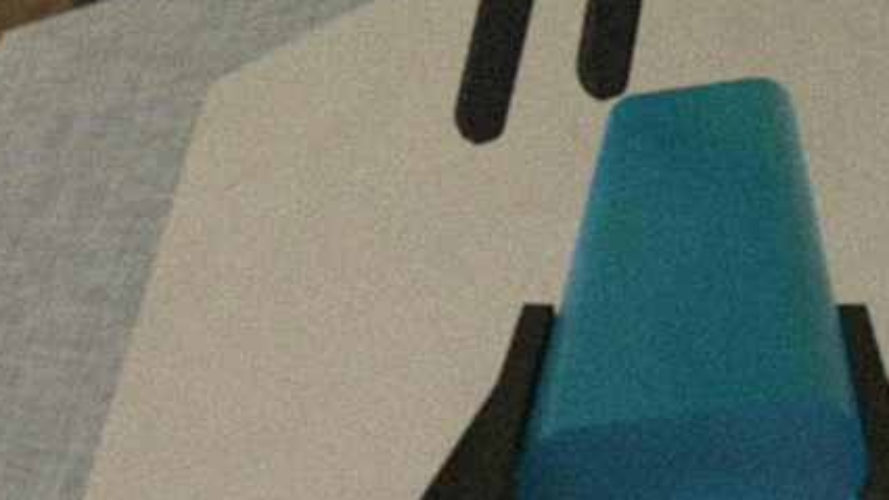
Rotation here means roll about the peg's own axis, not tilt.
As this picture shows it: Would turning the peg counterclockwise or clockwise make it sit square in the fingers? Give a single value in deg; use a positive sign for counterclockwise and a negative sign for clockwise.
-9

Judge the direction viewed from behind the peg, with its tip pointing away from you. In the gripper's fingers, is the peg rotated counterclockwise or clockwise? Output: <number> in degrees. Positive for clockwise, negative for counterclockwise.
-9

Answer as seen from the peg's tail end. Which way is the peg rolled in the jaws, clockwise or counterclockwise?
counterclockwise
